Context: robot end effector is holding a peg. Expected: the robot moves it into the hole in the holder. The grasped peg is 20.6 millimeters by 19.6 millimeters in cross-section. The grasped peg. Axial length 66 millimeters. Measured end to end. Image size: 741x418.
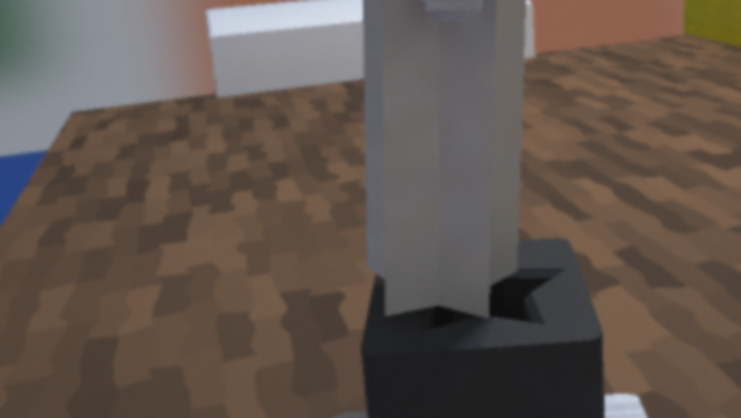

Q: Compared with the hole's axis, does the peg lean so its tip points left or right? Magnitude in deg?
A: left, 4°

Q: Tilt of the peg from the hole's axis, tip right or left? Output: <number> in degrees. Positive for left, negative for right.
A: +4

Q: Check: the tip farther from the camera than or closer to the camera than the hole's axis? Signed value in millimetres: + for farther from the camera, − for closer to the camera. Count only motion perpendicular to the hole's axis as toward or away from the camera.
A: +0.8

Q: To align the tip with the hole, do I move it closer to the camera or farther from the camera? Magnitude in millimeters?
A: closer, 0.8 mm

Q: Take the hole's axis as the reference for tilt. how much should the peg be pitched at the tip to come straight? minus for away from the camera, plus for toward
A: +3°

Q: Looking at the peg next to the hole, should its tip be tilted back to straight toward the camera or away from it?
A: Its tip should be tilted back toward the camera.

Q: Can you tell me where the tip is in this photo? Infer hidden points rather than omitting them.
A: [440, 281]

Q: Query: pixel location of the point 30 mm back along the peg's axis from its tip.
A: [442, 63]

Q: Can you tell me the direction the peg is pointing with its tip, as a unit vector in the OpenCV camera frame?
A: [-0.02, 0.97, 0.26]

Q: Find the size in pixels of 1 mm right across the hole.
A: 7.5

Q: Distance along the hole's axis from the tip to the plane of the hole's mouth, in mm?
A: 1.1 mm

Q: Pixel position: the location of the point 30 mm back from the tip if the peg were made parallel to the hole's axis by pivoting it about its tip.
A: [424, 60]

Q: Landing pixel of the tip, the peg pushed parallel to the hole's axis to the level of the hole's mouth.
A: [441, 288]
